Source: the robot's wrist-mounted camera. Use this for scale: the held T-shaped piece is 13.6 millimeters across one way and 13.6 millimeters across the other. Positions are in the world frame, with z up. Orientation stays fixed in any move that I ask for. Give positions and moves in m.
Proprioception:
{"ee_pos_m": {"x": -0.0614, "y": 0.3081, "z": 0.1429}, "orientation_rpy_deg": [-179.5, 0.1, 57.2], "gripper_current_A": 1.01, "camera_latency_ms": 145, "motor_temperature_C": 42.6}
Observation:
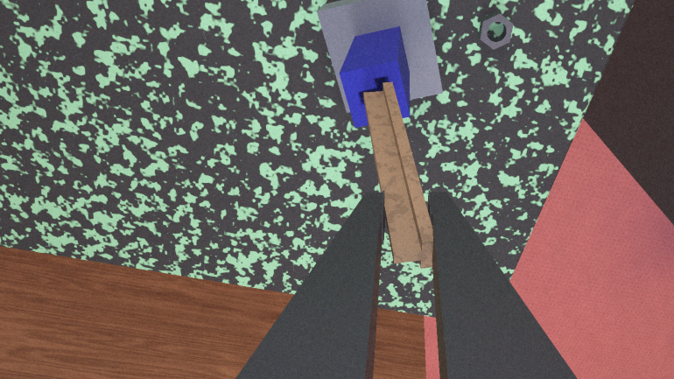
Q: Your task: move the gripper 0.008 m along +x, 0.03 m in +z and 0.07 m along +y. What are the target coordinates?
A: {"x": -0.0534, "y": 0.3781, "z": 0.1729}
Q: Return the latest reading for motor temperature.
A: 42.6 C
